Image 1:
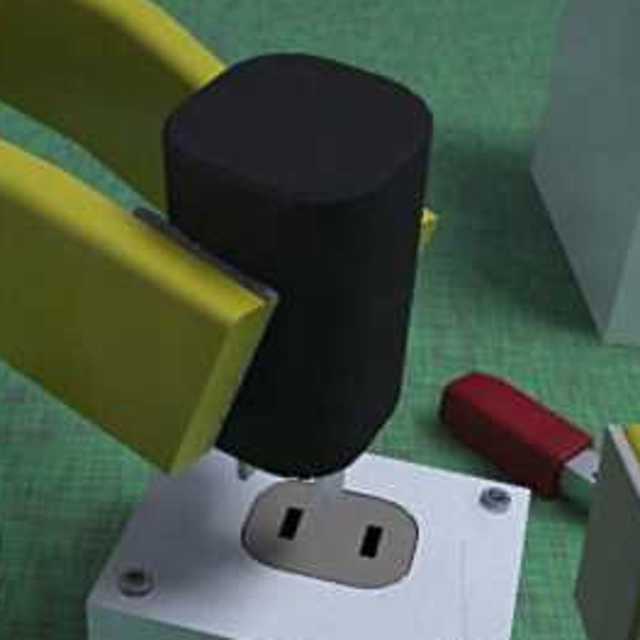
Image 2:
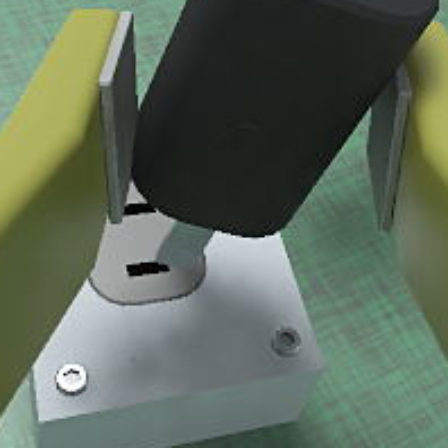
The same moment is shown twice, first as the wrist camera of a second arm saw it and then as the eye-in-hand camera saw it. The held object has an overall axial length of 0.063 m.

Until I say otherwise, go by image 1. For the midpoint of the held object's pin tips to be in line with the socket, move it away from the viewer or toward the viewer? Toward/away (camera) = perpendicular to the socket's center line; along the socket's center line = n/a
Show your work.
Image 1: leading end at [290, 485], socket at [330, 532]
Image 2: leading end at [175, 231], socket at [141, 237]
Let g be the gap along the axis, d the offset away from image 1's camera, and s the offset to the right in image 1
s ≈ -6.9 mm
In image 1 it looks 6.0 mm out along the axis: 0.74 g + 0.67 d + 0.02 s = 6.0
In image 2 it looks 5.5 mm across the axis (right is positive): -0.89 d - 0.45 s = 5.5
Solving: g = 10.7 mm, d = -2.7 mm
=> away
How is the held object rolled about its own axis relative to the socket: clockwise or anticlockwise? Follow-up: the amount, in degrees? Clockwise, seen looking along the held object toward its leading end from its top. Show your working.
Across its leading end, its midline runs from [249, 465] to [332, 505]
Matched to the socket, that would run from [243, 475] to [337, 495]
So it's rolled about 17° clockwise
=> 17 deg clockwise
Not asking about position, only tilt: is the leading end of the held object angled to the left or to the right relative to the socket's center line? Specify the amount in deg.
3 deg right
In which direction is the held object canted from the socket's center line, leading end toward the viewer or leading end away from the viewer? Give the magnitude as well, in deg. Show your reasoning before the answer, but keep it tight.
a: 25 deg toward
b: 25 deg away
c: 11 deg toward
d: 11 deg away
If it were straight, the held object would be seen about 50° from end-on
It's seen about 39° from end-on
Its top leans 50 - 39 = 11° toward the viewer, so its leading end points away from the viewer
=> d
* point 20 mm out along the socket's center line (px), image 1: [345, 429]
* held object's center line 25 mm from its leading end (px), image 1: [293, 364]
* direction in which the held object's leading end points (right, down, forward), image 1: [-0.02, 0.60, 0.80]
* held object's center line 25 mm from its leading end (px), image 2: [228, 137]
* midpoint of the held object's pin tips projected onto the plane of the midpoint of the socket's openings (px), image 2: [168, 265]
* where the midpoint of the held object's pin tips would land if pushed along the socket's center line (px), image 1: [284, 538]
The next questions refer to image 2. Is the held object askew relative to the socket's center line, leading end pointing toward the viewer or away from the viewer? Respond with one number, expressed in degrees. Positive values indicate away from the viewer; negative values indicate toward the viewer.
-3
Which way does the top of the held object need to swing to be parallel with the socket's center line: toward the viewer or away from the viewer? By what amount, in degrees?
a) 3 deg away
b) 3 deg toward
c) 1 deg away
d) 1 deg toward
b
